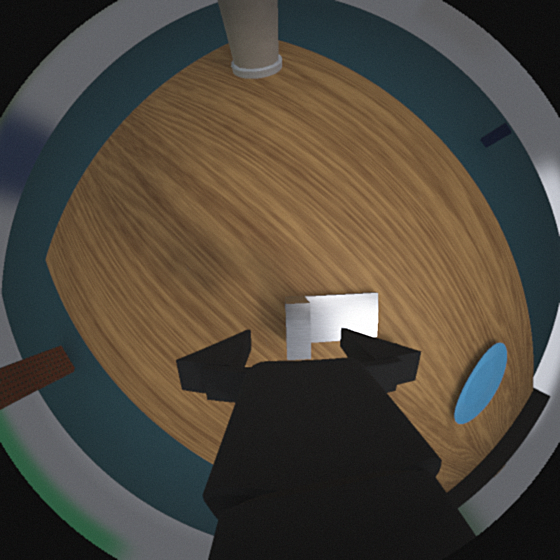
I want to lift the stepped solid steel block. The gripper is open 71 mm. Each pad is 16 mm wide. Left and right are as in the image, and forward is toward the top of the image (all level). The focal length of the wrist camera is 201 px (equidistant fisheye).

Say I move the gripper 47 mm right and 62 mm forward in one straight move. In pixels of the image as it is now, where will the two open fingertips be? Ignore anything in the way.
[312, 259] and [394, 260]

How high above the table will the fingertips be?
81 mm

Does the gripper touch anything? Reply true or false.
false

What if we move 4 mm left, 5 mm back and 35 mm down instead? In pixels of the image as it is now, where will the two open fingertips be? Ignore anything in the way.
[253, 331] and [326, 330]

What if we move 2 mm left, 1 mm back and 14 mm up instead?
[246, 346] and [342, 344]
